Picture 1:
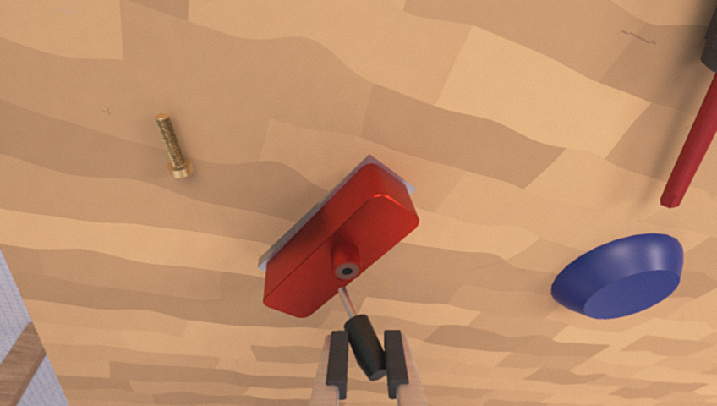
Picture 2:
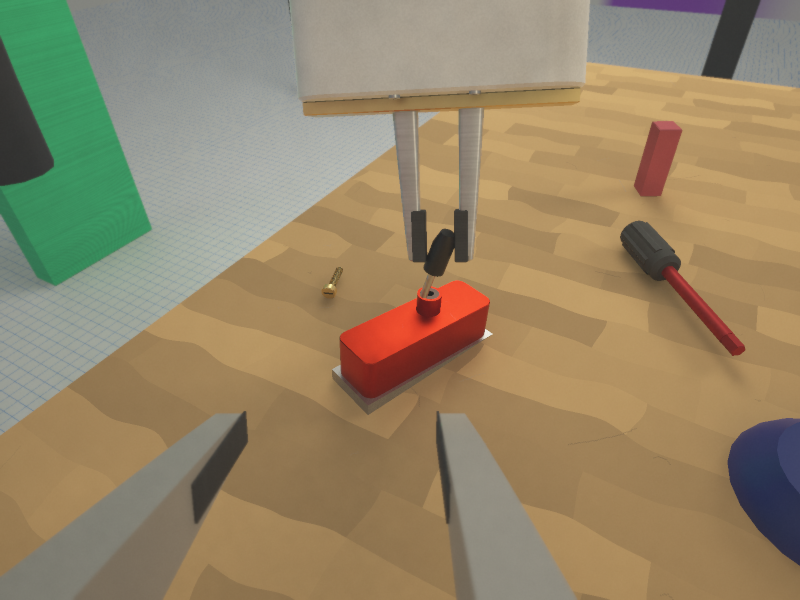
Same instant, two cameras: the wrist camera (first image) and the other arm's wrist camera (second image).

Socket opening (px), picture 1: (347, 271)
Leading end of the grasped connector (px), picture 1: (341, 288)
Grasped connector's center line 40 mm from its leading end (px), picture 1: (377, 374)
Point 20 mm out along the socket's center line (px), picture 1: (352, 311)
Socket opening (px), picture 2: (429, 293)
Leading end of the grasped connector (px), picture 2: (423, 296)
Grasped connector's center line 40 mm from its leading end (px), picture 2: (447, 233)
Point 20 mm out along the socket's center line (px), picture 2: (432, 262)
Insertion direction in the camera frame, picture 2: [-0.04, 0.80, 0.60]
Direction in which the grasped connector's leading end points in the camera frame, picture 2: [-0.27, 0.75, 0.60]
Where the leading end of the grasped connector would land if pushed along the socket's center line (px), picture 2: (422, 301)
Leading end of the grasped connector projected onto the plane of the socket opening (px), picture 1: (341, 283)
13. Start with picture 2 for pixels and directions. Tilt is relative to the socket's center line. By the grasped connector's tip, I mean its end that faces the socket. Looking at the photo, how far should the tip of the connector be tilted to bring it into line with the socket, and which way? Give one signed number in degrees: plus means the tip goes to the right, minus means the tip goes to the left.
14°
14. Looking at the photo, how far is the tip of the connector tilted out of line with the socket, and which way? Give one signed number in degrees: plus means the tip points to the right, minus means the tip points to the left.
-14°
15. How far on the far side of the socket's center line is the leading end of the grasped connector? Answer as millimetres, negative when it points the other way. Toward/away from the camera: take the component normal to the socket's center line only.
-7.7
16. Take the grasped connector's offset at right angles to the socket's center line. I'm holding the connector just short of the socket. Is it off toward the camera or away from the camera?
It's off toward the camera.
